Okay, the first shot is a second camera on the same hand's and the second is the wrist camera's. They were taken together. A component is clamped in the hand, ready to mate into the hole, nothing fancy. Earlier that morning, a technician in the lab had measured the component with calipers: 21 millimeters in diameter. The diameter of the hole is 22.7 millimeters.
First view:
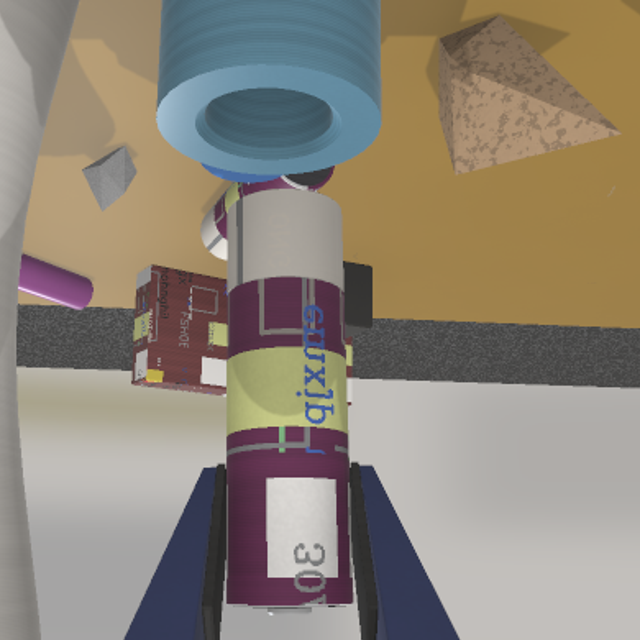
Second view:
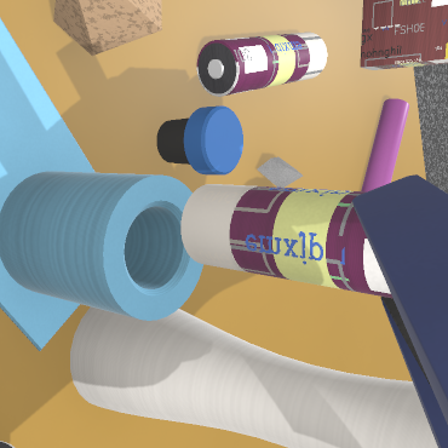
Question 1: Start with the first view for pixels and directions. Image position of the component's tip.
[284, 213]

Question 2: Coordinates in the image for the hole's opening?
[268, 126]

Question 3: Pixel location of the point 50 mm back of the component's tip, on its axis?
[288, 485]

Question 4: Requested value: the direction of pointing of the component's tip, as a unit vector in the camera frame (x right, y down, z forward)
[-0.01, -0.98, 0.22]

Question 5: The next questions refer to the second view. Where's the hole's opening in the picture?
[159, 248]

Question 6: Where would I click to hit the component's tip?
[208, 224]

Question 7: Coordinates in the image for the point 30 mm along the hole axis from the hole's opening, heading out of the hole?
[250, 262]

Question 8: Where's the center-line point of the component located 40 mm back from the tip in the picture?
[344, 240]

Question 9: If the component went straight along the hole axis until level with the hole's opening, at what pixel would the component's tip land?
[173, 220]

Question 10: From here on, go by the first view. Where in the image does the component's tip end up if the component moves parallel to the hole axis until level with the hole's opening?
[285, 149]

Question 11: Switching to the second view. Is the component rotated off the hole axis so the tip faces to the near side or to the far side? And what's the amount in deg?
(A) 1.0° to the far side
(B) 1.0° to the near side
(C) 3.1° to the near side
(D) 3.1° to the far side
D

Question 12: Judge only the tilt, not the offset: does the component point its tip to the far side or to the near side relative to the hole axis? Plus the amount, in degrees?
Far side, 3.1°

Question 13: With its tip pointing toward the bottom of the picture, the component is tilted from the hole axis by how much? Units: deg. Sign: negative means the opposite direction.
-0.7

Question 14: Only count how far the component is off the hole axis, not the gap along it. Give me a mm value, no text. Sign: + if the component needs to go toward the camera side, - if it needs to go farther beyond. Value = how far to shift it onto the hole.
4.0

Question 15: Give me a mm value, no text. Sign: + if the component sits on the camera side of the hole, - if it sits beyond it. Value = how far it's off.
-4.0

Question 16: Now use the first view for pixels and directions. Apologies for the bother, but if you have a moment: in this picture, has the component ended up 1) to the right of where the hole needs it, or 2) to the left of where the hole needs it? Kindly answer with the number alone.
1

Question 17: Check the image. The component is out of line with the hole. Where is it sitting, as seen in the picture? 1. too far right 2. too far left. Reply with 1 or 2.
1
